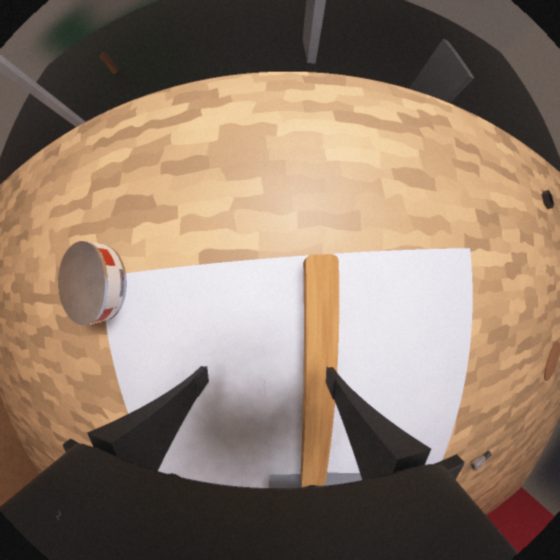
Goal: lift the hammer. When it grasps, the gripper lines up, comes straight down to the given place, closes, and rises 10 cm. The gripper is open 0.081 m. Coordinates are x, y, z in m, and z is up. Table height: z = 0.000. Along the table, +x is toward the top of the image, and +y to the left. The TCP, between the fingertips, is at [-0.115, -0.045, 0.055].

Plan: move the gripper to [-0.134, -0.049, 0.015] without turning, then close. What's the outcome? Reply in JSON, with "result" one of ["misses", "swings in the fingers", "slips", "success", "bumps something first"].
{"result": "bumps something first"}
